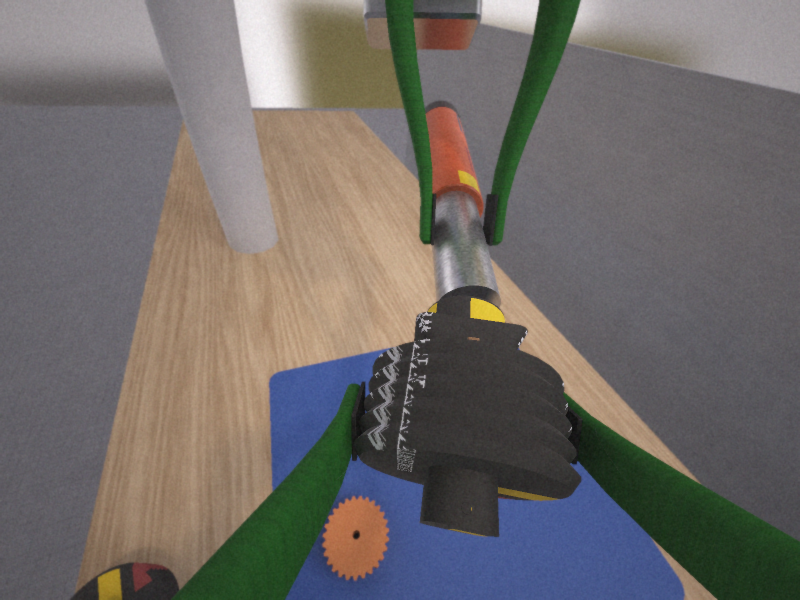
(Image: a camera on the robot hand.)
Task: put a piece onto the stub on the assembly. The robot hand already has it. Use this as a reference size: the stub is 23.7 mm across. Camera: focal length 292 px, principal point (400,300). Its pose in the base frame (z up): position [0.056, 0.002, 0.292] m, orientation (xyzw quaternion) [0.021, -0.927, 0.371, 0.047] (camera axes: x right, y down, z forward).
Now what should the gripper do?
Swing the piece's back end 9 degrees right and 3 degrees to the far side, pivoting on its leading end. Shift the piece 2.3 mm right and 1.2 mm to the near side. Then push it straight on.

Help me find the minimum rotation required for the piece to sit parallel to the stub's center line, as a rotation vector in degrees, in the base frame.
[1, 1, 9]

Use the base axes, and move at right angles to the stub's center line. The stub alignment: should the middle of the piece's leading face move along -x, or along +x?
-x

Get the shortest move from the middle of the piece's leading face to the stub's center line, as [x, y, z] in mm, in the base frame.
[-1.7, 0.2, 1.9]

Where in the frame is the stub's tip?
(468,306)

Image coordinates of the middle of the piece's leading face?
(464,319)

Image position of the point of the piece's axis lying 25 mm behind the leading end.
(461,383)

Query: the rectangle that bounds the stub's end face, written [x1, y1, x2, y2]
[436, 285, 500, 323]

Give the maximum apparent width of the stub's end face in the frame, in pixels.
65

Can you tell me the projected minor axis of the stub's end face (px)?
37

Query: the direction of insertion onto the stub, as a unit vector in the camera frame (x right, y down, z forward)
[0.01, -0.78, 0.62]

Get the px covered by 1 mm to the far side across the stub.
1.6

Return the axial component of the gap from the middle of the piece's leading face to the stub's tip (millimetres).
5.0

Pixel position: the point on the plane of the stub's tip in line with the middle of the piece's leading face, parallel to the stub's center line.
(462,308)

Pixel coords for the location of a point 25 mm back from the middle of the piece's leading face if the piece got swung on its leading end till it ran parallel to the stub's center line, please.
(473,385)
